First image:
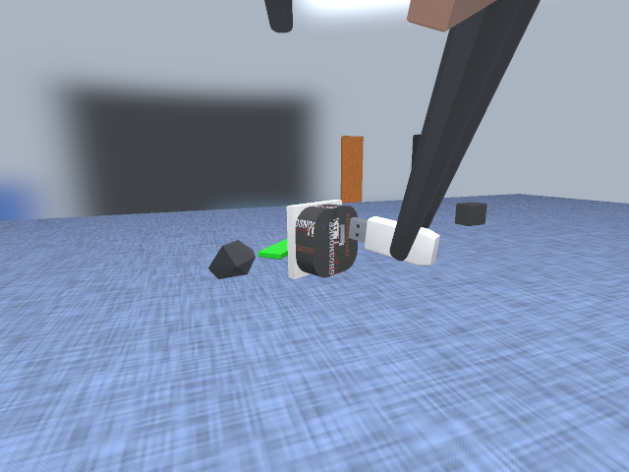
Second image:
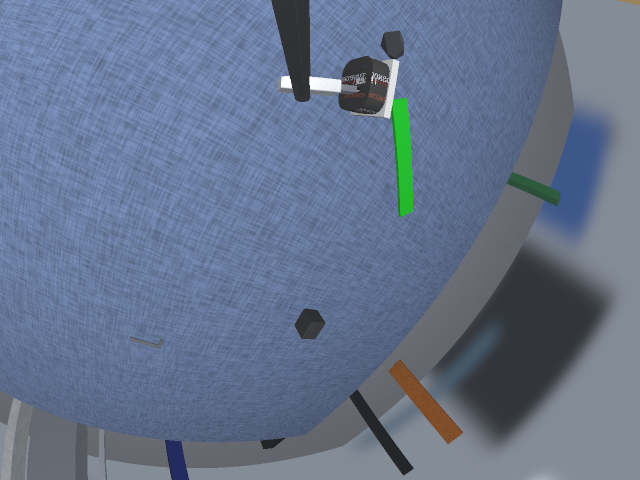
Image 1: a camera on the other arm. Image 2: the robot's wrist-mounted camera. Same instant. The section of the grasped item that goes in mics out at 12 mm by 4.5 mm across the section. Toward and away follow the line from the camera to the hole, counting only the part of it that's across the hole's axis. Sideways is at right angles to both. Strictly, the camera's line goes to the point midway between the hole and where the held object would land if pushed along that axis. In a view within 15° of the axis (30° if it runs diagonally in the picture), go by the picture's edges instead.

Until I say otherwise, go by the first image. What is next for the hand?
Swing the grasped item's back end 6° toward the top of the picture and 8° nearer to the camera, pivoting on its tip. Twist it 3° clockwise, as seen from its back end. Move the grasped item 5.2 mm toward the bottom of the picture and 1.7 mm nearer to the camera. Then guide it straight in.
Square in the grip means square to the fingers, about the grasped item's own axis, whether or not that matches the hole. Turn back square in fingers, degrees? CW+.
-25°
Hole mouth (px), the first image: [341, 234]
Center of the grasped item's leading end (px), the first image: [351, 227]
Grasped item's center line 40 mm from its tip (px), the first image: [417, 245]
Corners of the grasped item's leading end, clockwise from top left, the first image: [350, 218], [354, 216], [352, 236], [348, 238]
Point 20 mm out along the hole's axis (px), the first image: [370, 240]
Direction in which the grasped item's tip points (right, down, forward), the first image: [-0.78, -0.26, 0.58]
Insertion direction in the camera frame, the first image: [-0.71, -0.15, 0.69]
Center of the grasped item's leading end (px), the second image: [353, 90]
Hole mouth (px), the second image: [355, 88]
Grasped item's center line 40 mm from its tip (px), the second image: [293, 84]
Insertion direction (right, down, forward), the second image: [0.89, -0.06, 0.44]
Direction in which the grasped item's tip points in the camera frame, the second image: [0.95, -0.09, 0.29]
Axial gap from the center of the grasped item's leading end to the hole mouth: 4.5 mm
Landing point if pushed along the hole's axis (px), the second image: [358, 91]
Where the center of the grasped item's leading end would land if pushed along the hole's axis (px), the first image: [345, 226]
